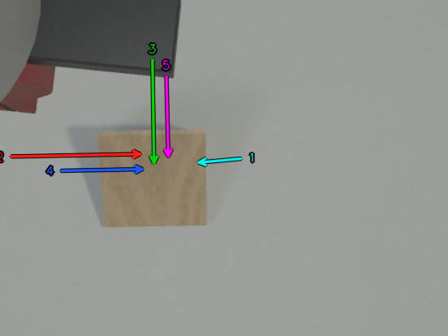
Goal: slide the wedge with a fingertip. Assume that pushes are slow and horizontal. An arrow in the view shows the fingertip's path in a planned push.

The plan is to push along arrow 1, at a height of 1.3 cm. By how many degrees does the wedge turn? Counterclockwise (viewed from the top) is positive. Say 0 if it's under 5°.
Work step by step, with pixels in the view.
The push goes from (240, 158) to (199, 162).
In the view, it goes mostly left.
The center of mass is at (154, 168).
The push's line passes through the center of mass.
Pushing left, through the center of mass, slides it with almost no turn.
Answer: 0
